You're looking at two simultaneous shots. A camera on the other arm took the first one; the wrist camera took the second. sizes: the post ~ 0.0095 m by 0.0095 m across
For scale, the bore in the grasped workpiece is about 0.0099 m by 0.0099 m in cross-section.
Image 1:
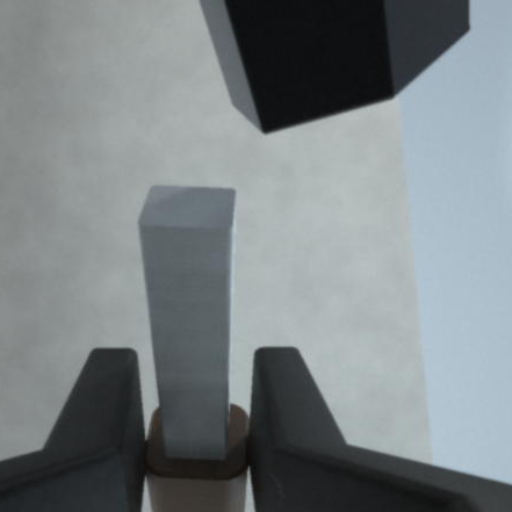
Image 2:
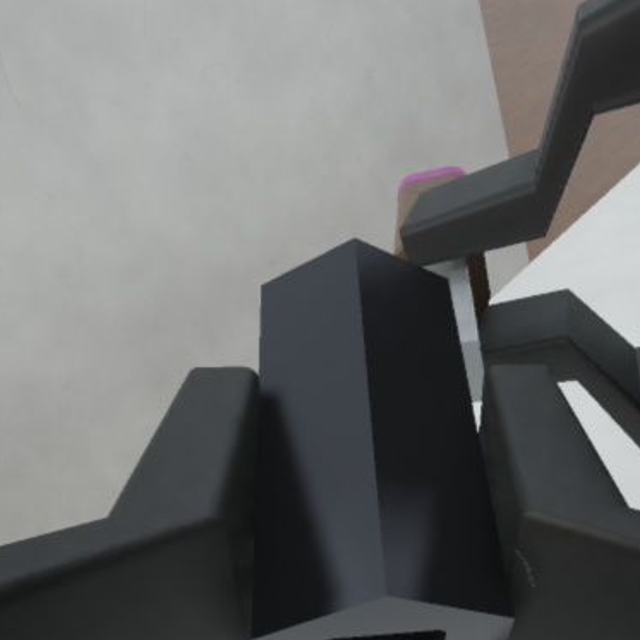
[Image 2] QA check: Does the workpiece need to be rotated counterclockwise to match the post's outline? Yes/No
Yes
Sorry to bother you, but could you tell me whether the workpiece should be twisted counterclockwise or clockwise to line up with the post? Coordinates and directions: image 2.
Counterclockwise
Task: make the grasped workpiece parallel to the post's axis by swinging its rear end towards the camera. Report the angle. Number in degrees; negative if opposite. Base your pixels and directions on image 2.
20
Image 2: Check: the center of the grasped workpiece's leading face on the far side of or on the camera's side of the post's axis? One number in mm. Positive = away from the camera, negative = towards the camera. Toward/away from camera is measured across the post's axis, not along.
-12
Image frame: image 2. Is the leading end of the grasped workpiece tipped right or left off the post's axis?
Left
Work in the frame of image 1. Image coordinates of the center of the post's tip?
(189, 205)
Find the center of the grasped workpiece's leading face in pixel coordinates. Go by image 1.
(339, 74)
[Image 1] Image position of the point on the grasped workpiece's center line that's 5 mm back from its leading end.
(329, 16)
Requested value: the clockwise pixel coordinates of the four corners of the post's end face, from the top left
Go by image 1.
(150, 184), (236, 188), (232, 228), (136, 225)
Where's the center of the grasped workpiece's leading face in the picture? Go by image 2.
(356, 319)
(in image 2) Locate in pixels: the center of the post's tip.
(449, 376)
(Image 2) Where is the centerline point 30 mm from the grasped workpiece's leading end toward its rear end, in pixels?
(375, 546)
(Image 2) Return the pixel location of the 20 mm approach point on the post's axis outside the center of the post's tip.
(454, 458)
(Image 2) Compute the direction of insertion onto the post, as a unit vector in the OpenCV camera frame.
[0.00, -0.55, 0.84]
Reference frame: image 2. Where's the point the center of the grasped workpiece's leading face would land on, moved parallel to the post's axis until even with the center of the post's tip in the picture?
(362, 287)
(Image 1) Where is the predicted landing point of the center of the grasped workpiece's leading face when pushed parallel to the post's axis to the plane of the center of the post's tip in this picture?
(324, 177)
